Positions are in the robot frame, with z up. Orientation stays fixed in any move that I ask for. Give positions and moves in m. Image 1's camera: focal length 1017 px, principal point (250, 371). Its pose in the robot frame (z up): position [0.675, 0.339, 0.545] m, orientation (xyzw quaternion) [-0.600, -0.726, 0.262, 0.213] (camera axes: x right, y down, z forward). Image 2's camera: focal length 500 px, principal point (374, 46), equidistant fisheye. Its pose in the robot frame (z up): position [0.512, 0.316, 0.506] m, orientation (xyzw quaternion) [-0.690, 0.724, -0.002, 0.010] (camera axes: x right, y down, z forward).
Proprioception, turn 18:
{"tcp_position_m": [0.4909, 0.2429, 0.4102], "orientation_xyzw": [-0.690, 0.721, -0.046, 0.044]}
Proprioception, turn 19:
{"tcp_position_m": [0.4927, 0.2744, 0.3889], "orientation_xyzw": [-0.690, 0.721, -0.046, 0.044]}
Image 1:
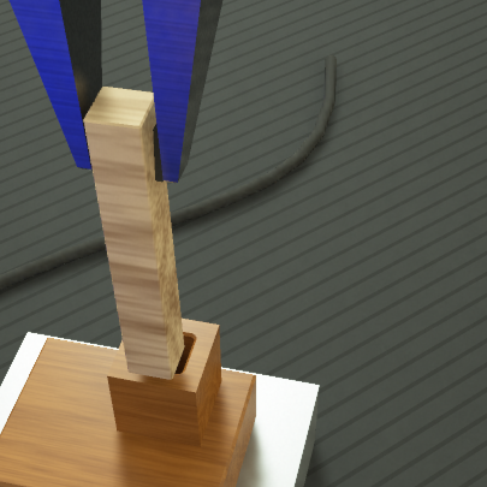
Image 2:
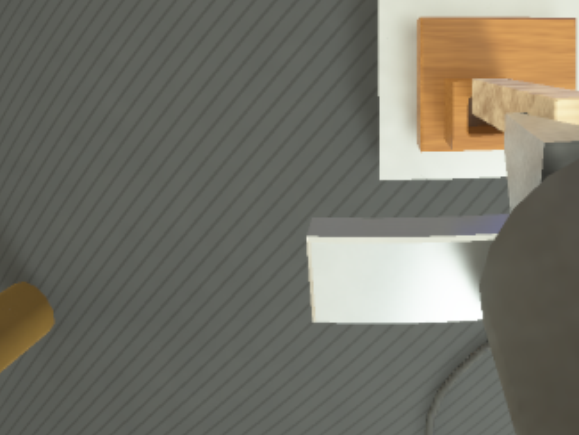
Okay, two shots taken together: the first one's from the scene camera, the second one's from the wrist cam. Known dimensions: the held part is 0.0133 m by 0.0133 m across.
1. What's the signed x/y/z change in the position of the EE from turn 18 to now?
[0.0018, 0.0315, -0.0213]
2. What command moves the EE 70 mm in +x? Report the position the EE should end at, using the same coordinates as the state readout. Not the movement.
[0.5627, 0.2744, 0.3889]
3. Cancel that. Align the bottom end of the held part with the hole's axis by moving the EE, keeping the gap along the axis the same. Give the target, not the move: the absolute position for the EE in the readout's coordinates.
[0.4847, 0.2743, 0.3889]
